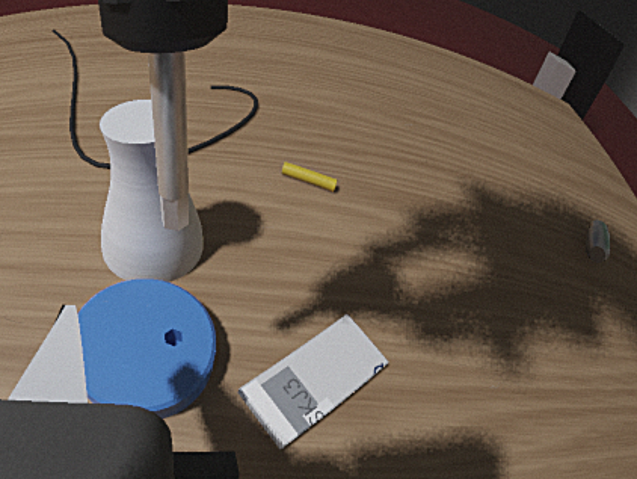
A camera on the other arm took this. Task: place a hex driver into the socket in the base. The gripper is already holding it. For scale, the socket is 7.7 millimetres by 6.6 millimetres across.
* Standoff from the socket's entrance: 62.6 mm

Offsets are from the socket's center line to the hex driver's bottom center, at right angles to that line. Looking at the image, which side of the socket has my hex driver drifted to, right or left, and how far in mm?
Right, 1.3 mm

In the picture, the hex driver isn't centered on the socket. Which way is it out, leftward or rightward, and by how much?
Rightward, 1.3 mm

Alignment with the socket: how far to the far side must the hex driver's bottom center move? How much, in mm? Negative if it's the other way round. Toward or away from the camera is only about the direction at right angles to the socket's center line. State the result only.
0.6
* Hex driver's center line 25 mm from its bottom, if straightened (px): [173, 142]
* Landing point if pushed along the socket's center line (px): [176, 338]
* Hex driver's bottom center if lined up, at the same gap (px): [170, 221]
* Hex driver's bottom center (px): [175, 223]
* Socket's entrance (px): [173, 337]

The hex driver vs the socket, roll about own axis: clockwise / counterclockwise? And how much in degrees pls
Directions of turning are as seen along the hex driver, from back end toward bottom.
7° counterclockwise
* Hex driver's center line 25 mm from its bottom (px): [170, 135]

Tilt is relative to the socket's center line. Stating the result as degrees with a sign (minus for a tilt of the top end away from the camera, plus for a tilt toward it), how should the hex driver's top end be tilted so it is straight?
+6°

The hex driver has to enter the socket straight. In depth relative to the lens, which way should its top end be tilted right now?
Toward the lens
